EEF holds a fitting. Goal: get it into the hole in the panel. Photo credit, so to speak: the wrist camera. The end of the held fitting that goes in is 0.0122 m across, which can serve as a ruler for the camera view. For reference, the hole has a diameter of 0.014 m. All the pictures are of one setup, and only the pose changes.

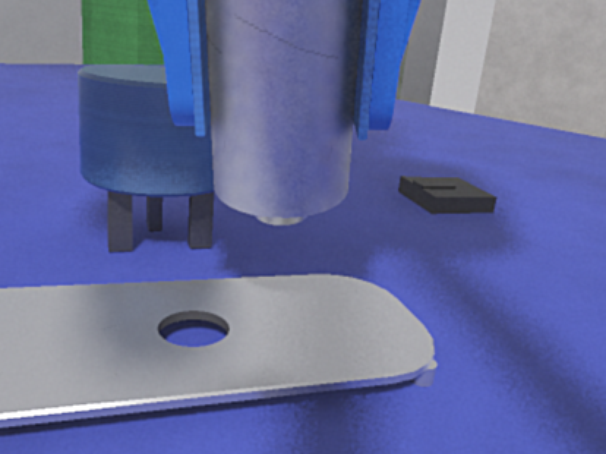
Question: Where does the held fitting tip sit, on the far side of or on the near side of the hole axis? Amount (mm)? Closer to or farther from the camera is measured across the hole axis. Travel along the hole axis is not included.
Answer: far side, 10.9 mm
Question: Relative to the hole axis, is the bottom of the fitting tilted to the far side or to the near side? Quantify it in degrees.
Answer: far side, 11°

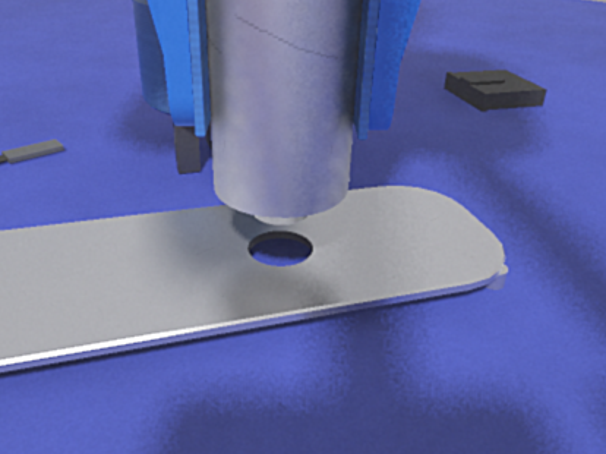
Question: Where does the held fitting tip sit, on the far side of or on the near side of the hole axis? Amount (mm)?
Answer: 0.0 mm
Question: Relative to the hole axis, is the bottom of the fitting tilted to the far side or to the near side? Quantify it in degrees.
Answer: 0°

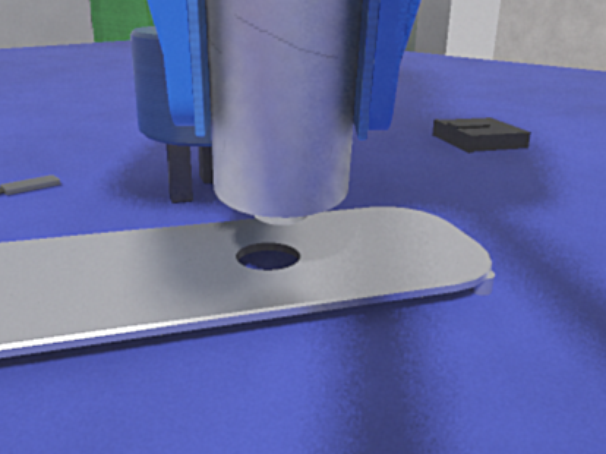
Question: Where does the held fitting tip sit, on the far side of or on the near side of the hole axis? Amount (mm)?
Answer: near side, 1.7 mm
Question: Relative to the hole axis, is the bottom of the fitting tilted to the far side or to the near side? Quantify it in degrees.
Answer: far side, 8°

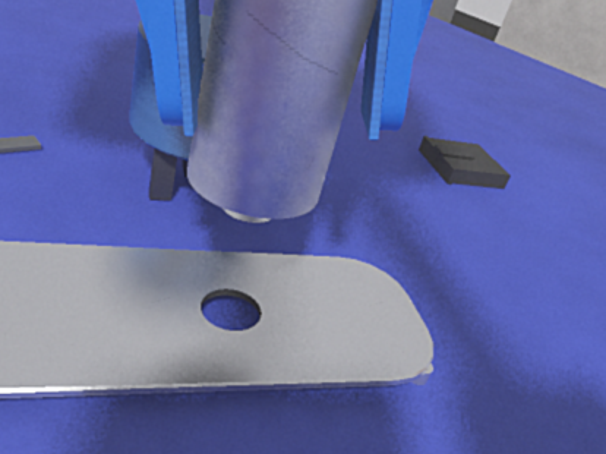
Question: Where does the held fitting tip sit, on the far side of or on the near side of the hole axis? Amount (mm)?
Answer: far side, 1.9 mm
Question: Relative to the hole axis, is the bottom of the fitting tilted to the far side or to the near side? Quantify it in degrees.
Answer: 0°

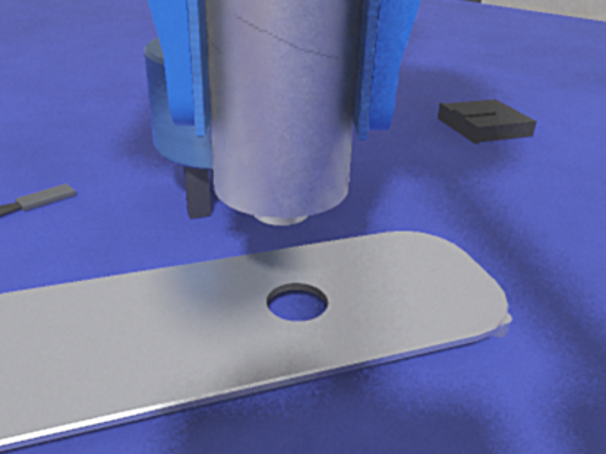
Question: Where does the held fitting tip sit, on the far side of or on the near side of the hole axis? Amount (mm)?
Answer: far side, 0.4 mm
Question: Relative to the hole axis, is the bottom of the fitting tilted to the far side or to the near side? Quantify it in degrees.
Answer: 0°

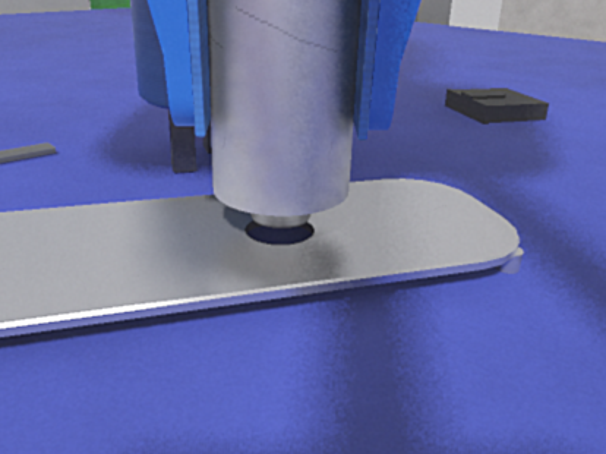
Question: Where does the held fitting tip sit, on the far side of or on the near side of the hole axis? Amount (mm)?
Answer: far side, 2.6 mm
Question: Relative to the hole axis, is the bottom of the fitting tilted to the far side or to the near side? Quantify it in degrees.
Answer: 0°
